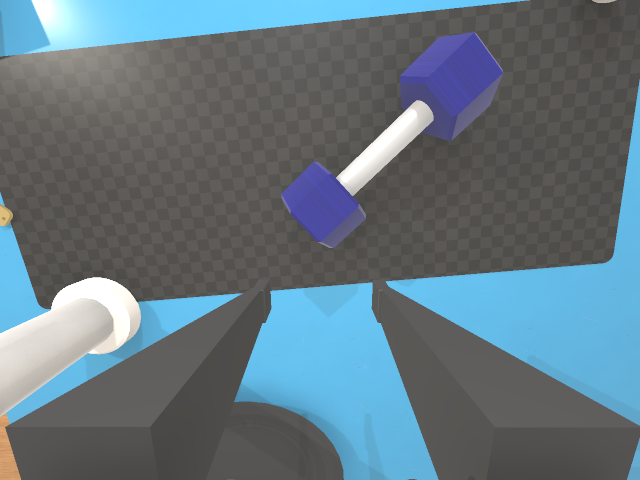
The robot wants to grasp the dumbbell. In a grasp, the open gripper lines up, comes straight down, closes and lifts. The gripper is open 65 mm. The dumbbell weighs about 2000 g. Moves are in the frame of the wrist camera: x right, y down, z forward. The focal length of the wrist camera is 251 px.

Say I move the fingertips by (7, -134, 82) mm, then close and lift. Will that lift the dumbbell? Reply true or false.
false

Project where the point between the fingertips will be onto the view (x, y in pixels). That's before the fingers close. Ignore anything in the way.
(328, 138)

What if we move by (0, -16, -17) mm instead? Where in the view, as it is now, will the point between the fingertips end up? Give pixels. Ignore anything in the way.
(321, 272)

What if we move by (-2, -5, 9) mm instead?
(318, 285)
